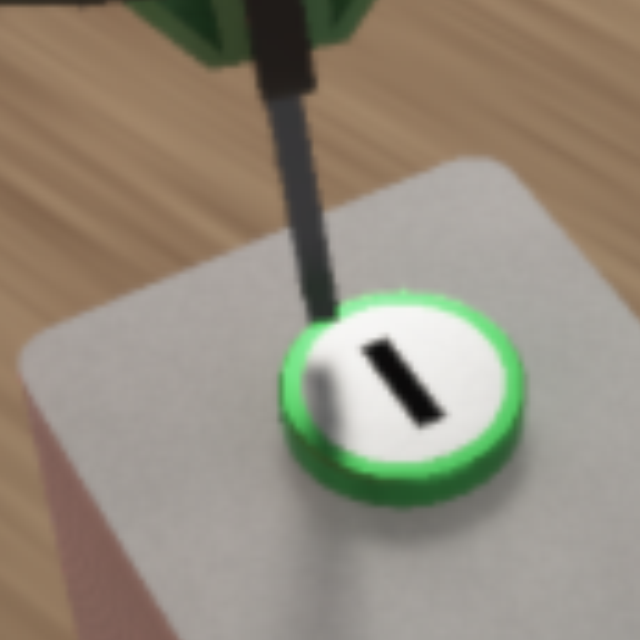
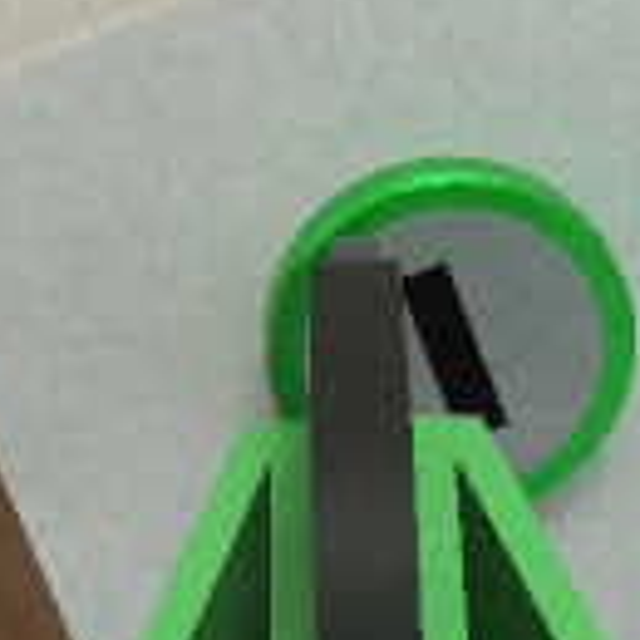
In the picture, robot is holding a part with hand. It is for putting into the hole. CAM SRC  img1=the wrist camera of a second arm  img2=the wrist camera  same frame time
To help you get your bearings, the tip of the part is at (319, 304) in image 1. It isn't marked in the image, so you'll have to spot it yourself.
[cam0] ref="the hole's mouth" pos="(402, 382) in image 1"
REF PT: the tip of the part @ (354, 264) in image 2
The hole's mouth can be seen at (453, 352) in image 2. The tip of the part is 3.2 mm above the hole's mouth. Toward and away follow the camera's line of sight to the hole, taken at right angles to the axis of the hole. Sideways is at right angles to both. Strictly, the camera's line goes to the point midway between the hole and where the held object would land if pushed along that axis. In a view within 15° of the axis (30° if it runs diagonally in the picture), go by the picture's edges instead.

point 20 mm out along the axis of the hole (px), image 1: (399, 188)
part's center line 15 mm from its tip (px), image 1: (294, 166)
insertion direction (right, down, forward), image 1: [-0.02, 0.63, 0.78]
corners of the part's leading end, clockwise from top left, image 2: (329, 239), (377, 237), (379, 290), (331, 291)
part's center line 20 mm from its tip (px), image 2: (360, 424)
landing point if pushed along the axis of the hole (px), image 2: (347, 244)
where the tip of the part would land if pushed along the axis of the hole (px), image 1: (321, 333)
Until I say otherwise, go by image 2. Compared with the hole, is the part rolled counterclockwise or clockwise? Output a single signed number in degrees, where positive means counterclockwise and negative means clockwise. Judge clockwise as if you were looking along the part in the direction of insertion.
-18
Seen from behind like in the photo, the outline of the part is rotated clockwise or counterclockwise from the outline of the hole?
clockwise
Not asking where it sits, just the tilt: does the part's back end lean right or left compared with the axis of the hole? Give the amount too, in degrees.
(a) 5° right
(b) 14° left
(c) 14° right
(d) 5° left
d
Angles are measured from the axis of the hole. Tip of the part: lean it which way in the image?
Left
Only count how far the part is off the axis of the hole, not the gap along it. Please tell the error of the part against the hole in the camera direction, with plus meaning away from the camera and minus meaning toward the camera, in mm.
-7.1 mm
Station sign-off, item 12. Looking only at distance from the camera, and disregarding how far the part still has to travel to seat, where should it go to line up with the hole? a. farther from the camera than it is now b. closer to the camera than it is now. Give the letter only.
a
